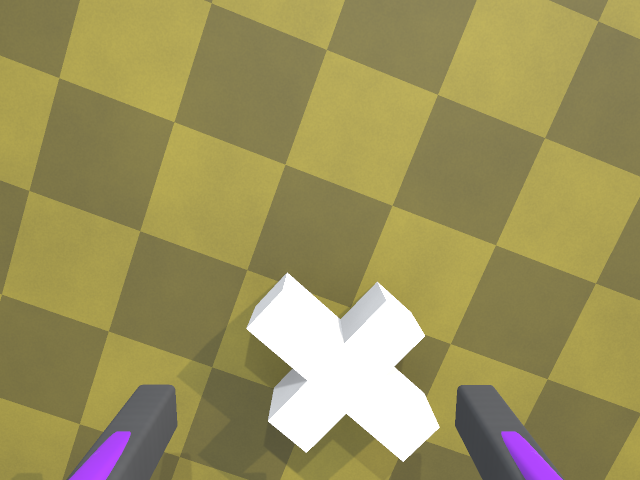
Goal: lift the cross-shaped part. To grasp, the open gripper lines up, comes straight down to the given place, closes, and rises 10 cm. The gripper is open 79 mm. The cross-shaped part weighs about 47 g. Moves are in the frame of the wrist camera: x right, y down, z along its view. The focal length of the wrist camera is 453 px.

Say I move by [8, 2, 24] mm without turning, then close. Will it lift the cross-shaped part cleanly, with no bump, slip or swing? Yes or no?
No

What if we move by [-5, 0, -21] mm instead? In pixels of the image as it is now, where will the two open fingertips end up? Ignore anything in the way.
[126, 438] and [458, 438]

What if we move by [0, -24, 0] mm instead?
[176, 322] and [455, 322]

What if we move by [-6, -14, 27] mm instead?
[186, 336] and [415, 336]
